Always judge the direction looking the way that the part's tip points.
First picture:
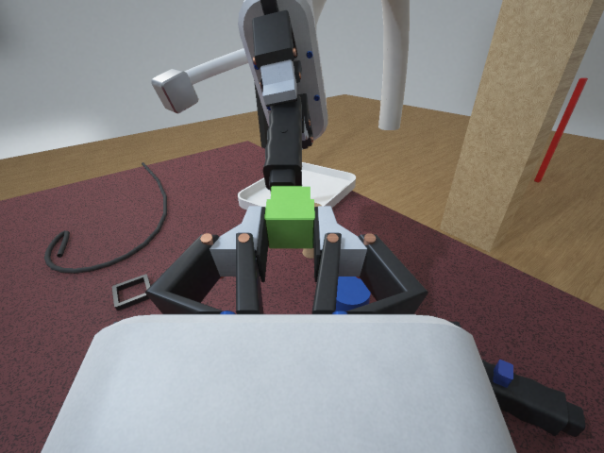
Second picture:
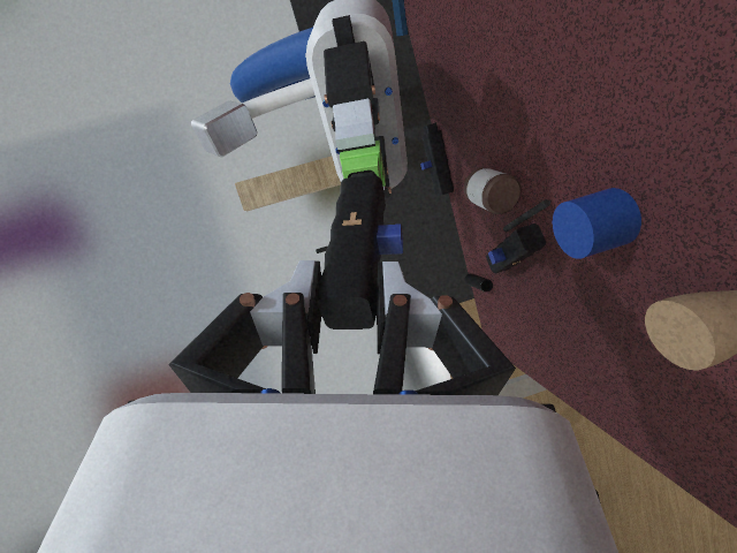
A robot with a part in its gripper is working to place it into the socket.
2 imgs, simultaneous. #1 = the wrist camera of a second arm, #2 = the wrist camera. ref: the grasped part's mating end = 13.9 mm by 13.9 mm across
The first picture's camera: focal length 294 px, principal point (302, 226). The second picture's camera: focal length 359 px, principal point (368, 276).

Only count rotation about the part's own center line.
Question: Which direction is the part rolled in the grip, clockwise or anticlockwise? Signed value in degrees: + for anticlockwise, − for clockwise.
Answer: +10
